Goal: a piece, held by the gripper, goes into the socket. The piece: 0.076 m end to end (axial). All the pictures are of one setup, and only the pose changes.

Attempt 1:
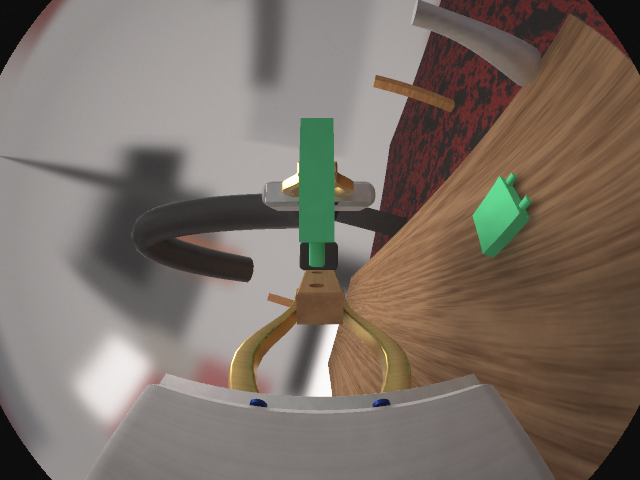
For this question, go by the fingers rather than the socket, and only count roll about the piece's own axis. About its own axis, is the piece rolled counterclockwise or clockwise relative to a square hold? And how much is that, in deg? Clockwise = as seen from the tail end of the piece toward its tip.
0.0°

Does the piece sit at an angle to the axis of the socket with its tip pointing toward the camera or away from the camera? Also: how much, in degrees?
0.0°

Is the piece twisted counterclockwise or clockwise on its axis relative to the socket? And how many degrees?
0.0°

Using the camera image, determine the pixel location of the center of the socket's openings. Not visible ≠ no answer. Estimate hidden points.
(317, 278)

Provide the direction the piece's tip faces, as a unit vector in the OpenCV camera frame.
[0.00, 1.00, 0.04]

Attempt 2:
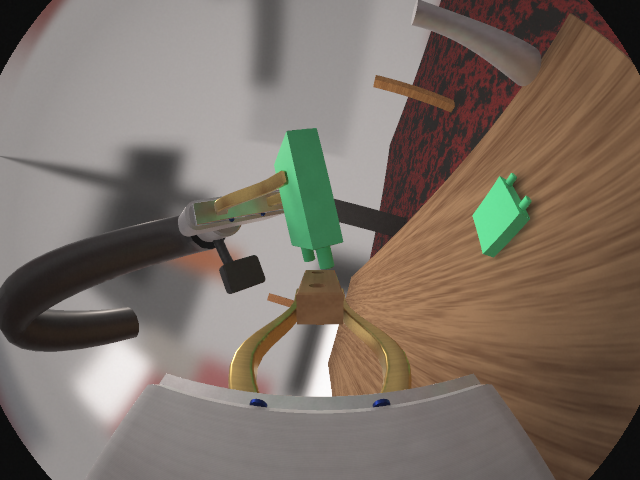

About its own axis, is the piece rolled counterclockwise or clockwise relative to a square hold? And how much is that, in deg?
Clockwise, 26.7°

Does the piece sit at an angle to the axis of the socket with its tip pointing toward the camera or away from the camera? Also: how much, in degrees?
Away, 2.5°

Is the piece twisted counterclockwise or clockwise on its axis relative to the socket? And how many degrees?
Counterclockwise, 17.6°

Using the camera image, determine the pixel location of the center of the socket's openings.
(317, 278)

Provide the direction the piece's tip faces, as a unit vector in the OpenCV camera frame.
[0.22, 0.97, 0.08]

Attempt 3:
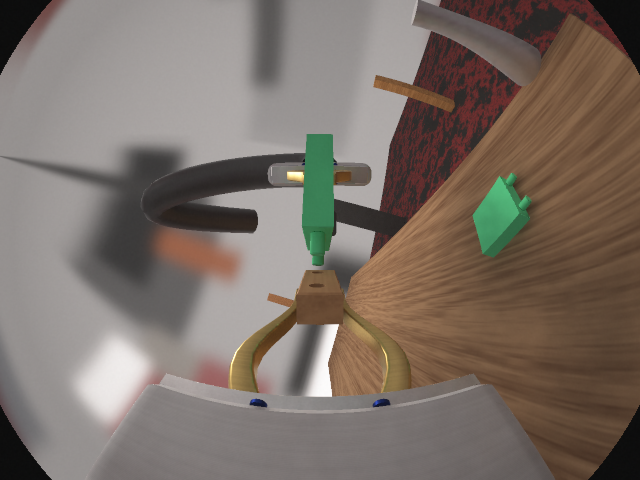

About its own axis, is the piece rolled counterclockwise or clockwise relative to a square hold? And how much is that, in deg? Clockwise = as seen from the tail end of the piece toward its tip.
Counterclockwise, 0.1°

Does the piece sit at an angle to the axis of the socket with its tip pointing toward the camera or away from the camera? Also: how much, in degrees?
Toward, 17.1°

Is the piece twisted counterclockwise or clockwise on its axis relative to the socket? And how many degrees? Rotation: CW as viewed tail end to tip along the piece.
0.0°

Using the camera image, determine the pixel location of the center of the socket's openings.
(317, 278)

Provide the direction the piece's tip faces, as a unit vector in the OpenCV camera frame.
[-0.02, 0.97, -0.26]

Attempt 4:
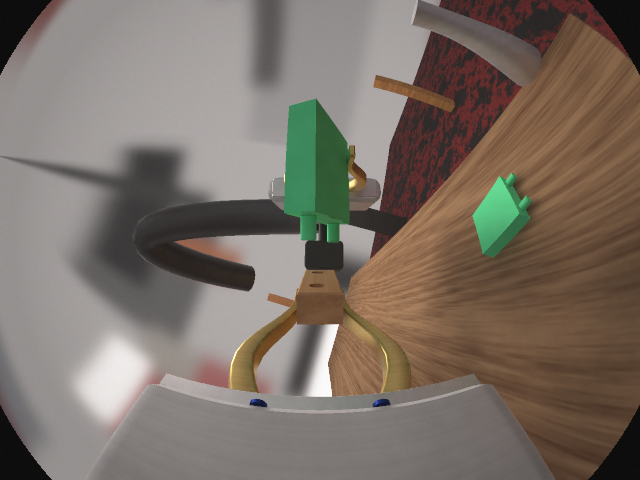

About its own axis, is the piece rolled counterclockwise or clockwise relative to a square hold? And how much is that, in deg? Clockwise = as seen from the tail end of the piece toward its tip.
Clockwise, 22.9°

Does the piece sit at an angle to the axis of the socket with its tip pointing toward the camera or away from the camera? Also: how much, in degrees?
Toward, 4.7°

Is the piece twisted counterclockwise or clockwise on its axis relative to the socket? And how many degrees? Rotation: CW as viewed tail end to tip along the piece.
Clockwise, 22.9°

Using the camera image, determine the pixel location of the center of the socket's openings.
(317, 278)

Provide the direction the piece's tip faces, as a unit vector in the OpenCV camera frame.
[0.00, 1.00, -0.04]

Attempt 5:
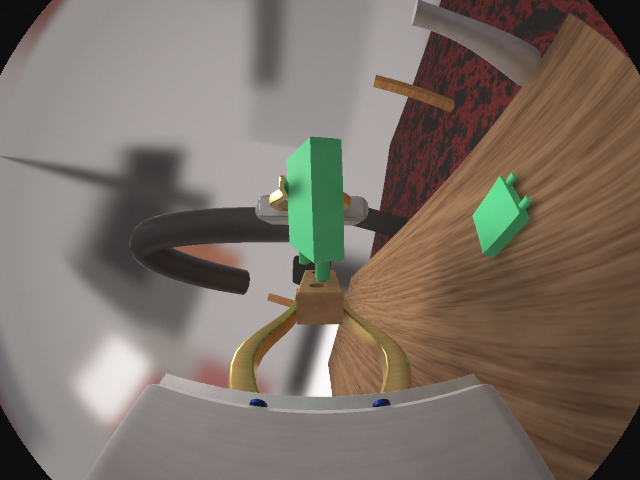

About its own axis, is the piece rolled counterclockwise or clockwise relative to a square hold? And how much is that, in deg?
Counterclockwise, 19.7°

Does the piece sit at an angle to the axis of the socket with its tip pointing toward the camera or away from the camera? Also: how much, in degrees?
Away, 7.3°

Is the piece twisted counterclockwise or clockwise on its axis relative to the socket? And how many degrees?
Counterclockwise, 19.4°

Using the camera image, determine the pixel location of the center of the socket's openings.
(317, 278)

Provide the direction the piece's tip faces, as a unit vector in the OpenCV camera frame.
[0.03, 0.99, 0.17]

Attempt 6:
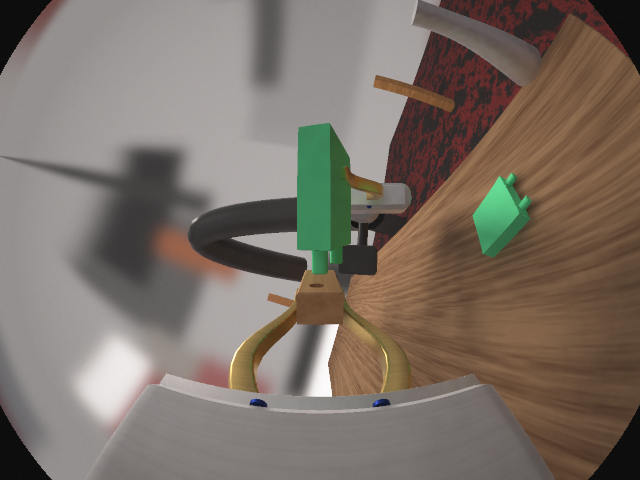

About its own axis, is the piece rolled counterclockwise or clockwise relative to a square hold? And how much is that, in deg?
0.0°

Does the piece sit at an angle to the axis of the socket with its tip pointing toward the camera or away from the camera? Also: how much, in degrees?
0.0°

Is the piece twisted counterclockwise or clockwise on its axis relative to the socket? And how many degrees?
Clockwise, 17.1°

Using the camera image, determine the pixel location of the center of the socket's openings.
(317, 278)

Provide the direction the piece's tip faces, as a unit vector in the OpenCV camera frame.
[0.00, 1.00, 0.04]

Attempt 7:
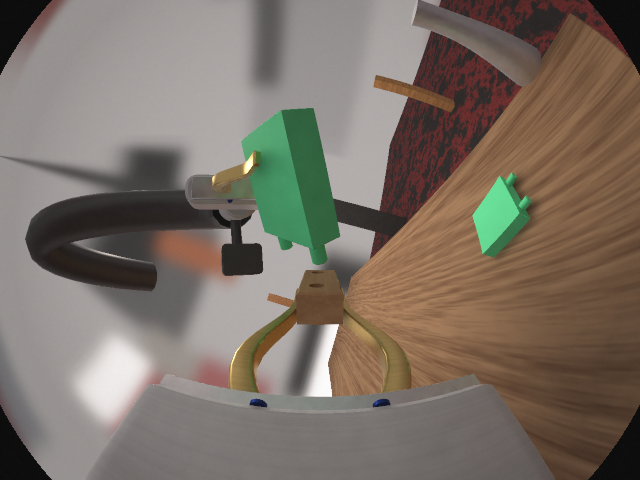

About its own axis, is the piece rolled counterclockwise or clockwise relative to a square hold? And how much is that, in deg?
Counterclockwise, 8.4°

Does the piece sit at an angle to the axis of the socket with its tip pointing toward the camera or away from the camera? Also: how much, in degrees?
Away, 17.6°

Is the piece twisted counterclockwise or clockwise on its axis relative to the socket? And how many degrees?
Counterclockwise, 34.8°

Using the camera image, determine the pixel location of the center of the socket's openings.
(317, 278)

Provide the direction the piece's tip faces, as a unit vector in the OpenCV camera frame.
[0.21, 0.92, 0.34]
